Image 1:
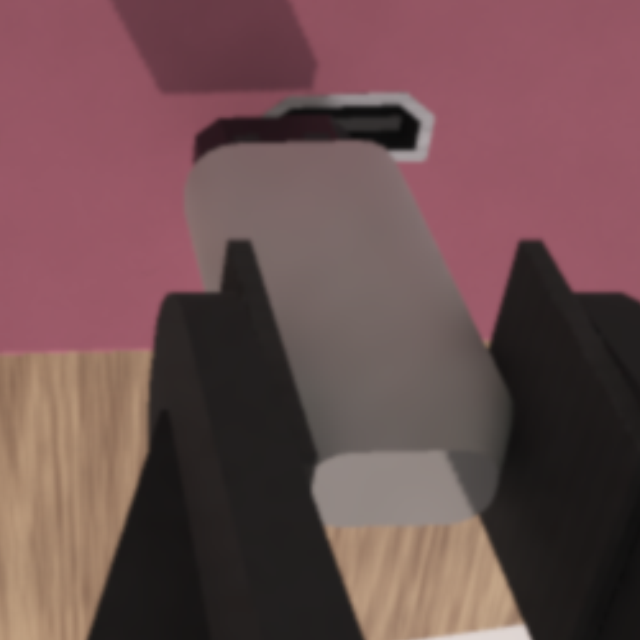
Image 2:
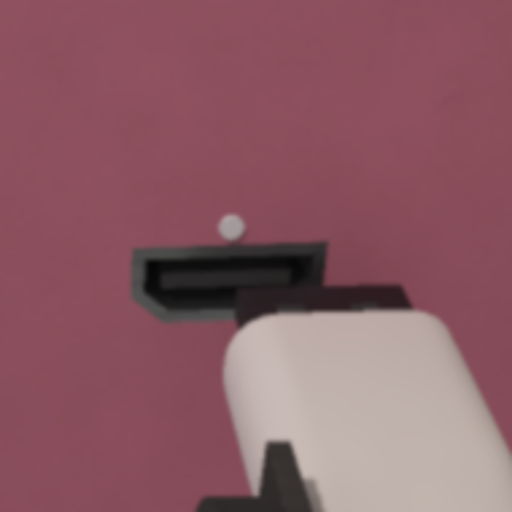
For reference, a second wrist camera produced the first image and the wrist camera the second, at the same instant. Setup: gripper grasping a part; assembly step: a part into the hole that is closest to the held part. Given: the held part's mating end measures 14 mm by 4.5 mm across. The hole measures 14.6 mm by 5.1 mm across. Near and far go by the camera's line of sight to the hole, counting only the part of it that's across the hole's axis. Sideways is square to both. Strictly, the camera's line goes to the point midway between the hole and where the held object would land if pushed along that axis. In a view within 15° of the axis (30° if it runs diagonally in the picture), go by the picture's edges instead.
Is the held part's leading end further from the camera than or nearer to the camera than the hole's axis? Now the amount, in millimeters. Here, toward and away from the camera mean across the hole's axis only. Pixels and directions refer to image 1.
4 mm nearer
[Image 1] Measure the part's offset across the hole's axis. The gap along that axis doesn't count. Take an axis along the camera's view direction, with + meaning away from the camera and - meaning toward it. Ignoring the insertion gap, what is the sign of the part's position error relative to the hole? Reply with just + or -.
-
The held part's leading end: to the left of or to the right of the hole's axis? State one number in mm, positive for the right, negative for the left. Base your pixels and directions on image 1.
-6
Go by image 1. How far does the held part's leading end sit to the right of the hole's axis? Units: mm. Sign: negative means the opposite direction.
-6
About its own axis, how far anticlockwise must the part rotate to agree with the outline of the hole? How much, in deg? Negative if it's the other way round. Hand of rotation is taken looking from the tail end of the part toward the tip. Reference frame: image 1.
0.4
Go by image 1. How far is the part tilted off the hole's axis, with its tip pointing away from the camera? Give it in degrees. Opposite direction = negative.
1.0
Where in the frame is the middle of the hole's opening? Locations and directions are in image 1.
[341, 129]
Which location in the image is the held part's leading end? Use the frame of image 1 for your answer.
[270, 136]
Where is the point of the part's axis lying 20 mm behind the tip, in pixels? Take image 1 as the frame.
[315, 258]
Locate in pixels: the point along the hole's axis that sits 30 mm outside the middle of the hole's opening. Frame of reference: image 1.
[425, 325]
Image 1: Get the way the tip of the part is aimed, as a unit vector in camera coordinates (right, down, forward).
[0.00, -0.60, 0.80]
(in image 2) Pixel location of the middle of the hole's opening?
[227, 283]
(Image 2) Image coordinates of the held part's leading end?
[315, 307]
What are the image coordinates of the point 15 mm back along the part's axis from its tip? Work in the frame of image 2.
[350, 400]
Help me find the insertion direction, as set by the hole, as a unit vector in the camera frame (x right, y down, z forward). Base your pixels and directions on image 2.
[0.00, -0.59, 0.81]
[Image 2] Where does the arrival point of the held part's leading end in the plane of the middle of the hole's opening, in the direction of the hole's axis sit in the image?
[309, 292]
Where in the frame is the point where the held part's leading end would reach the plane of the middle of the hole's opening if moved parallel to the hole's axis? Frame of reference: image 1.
[264, 120]
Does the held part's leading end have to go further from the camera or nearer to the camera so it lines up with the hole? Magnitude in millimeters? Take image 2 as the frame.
4 mm nearer
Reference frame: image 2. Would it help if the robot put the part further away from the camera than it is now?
No
